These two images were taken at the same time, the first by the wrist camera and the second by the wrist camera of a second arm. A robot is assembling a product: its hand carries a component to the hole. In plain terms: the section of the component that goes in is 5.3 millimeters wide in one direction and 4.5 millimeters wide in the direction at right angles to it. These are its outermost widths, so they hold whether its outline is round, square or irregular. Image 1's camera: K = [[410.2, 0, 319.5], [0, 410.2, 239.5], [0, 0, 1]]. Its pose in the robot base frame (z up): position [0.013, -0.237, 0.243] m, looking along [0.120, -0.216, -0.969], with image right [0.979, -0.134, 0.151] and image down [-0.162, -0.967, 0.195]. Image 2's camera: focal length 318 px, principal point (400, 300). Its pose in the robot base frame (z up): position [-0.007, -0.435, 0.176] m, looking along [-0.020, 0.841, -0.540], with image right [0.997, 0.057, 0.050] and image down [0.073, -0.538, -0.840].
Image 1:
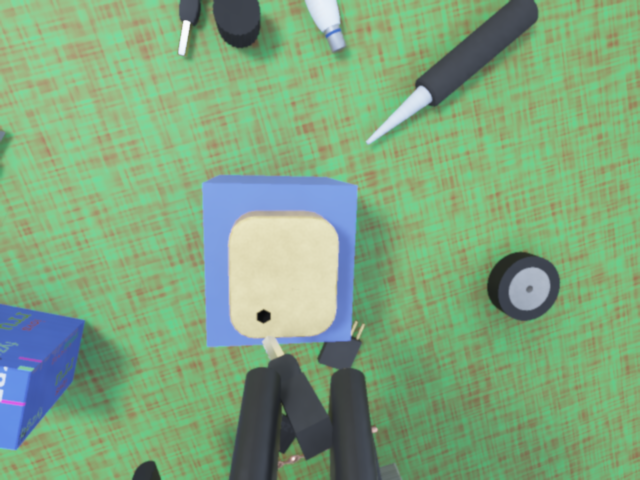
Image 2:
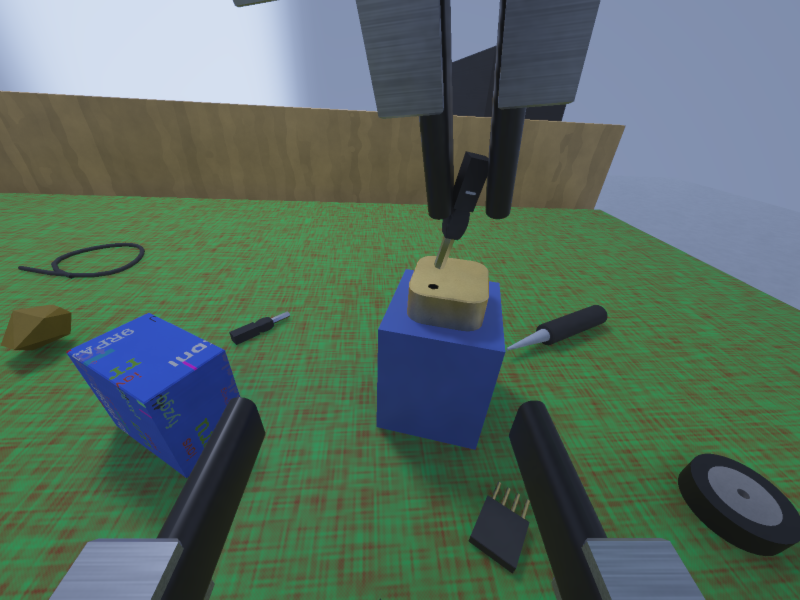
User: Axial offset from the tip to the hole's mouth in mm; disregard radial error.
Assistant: 13.5 mm

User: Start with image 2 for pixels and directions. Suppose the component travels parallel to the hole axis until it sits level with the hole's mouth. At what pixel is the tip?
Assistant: (435, 291)

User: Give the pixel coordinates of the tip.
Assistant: (438, 266)

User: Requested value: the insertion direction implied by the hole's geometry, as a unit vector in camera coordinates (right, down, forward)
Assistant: [-0.05, 0.84, 0.54]

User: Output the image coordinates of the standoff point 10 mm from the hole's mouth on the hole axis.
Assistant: (435, 268)

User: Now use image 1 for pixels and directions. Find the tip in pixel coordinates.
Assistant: (269, 341)

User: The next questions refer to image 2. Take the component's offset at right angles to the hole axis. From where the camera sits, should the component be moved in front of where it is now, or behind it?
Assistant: behind

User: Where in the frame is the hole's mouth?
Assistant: (433, 286)

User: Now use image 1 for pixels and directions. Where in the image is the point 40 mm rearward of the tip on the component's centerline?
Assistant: (304, 412)

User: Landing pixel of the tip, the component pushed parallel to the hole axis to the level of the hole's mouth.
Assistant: (268, 326)

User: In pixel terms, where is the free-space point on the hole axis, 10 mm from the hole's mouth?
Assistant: (264, 327)

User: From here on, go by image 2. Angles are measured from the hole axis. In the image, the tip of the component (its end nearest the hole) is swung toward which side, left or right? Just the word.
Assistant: left

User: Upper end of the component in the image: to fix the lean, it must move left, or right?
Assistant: left

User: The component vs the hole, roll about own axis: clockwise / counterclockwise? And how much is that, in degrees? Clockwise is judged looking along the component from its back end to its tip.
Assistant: Counterclockwise, 18.2°

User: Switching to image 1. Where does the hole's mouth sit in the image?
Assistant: (263, 316)

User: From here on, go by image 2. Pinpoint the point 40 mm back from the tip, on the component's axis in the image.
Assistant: (469, 182)

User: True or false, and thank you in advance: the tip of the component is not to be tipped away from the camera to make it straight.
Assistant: True

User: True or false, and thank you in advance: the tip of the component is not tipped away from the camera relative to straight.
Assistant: False

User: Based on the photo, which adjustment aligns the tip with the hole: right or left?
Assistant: Left

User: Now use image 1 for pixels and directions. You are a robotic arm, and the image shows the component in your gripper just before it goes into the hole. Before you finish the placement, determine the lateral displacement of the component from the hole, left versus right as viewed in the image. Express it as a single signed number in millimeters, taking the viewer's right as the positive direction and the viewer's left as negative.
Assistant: +1.4 mm

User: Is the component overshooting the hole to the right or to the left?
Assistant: right

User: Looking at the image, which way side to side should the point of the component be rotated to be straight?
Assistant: Right
